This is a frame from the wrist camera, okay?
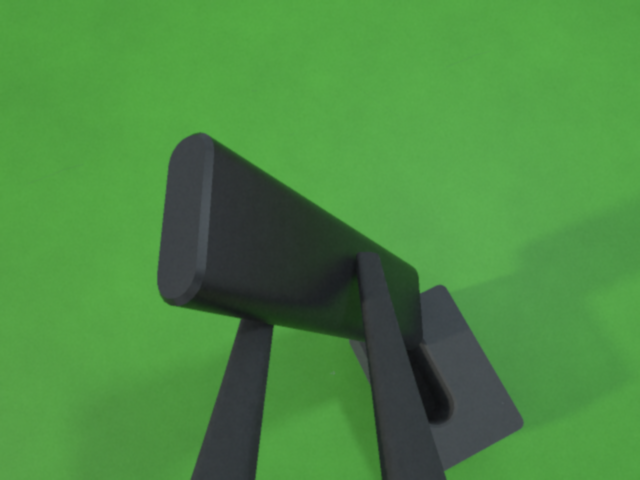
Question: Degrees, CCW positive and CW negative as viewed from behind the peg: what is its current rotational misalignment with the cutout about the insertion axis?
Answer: -26°

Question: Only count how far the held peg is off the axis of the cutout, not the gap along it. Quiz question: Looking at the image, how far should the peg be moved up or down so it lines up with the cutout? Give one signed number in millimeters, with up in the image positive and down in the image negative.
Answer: -28.1 mm

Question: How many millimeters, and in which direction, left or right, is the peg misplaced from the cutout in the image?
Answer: 4.4 mm, left

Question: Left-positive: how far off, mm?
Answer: 4.4 mm

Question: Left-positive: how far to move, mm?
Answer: -4.4 mm

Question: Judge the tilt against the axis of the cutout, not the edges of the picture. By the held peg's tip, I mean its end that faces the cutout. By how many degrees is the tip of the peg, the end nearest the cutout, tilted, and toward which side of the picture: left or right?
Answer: 31° to the right

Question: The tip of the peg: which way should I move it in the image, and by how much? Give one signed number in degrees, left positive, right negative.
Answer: 31°

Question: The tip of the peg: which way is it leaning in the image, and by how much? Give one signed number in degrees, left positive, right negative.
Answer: -31°
